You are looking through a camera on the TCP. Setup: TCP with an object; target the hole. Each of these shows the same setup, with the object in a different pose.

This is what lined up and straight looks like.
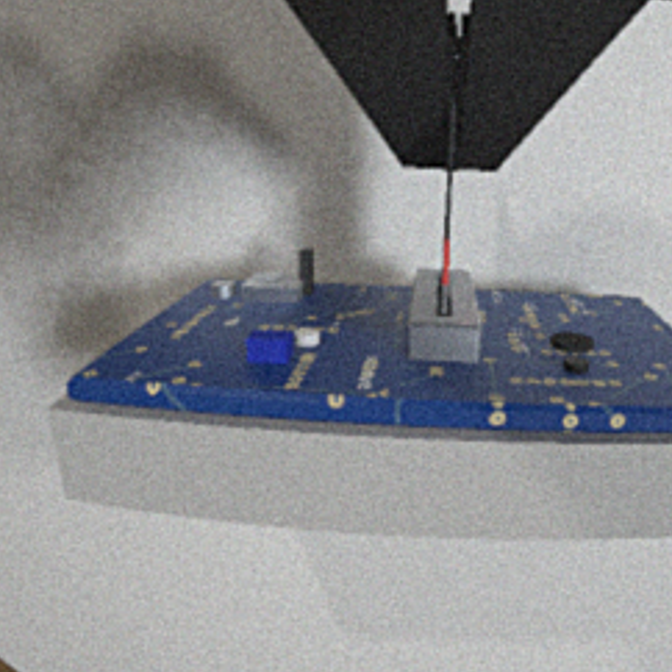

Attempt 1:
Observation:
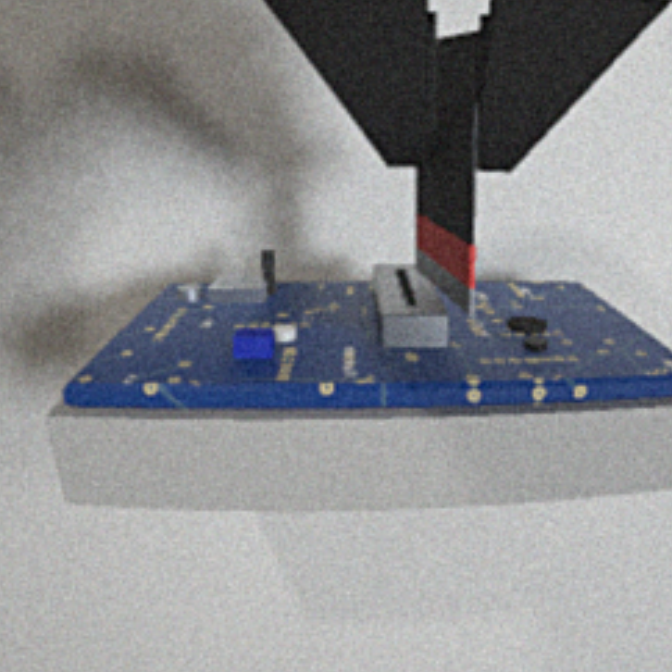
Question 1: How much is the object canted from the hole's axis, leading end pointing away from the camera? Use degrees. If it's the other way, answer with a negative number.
4

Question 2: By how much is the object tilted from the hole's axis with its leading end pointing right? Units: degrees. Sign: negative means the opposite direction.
1
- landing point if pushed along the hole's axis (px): [441, 294]
